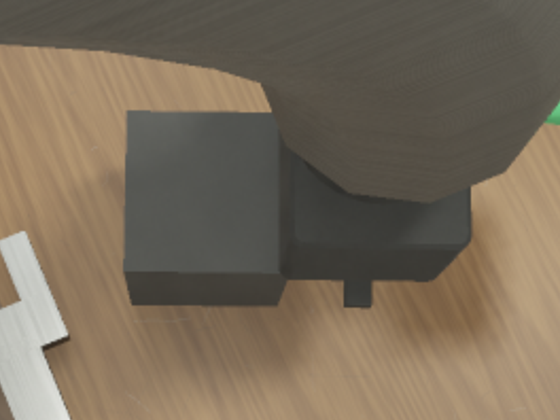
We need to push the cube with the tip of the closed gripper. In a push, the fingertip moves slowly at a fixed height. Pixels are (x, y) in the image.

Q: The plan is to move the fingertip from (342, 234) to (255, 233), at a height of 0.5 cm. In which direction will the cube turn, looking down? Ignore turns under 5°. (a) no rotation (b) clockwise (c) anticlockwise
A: a
